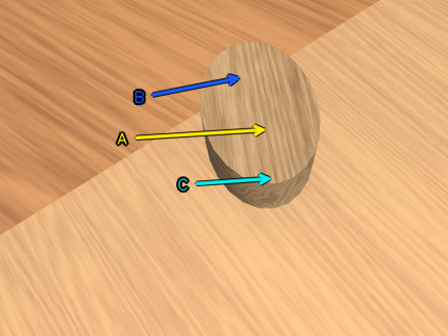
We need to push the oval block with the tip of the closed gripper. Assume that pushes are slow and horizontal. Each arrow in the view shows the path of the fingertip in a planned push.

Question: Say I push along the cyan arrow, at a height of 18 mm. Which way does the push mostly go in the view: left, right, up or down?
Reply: right

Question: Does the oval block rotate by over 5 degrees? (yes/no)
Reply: yes
